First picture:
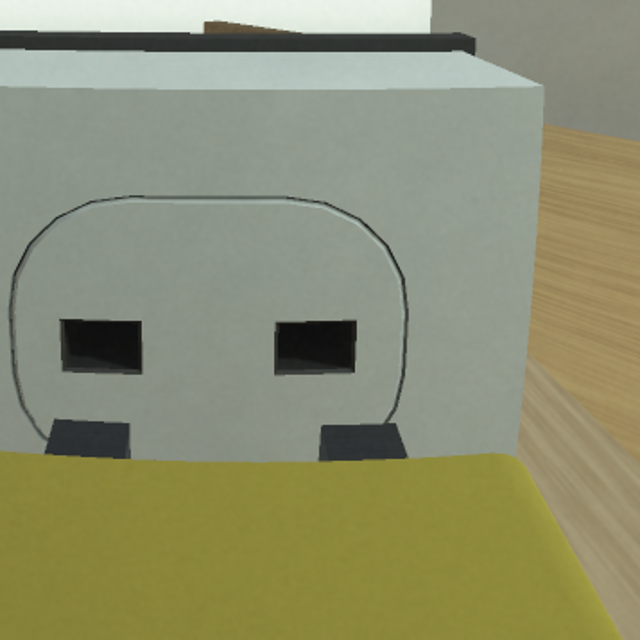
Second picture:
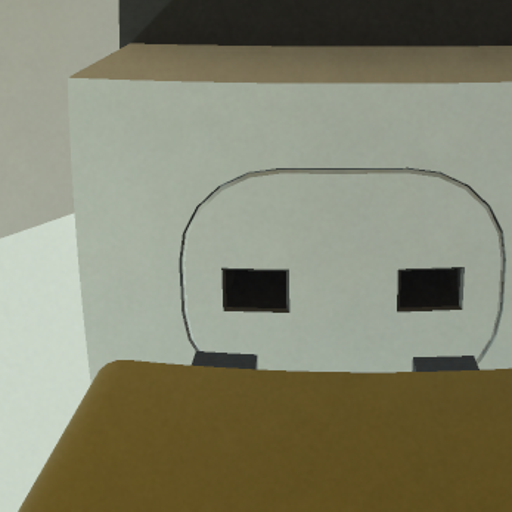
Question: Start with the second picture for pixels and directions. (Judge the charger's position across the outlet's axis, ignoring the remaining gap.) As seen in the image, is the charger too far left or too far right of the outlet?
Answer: Too far left

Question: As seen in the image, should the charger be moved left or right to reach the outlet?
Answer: Right

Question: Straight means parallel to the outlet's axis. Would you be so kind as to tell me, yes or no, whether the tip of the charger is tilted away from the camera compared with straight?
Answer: Yes
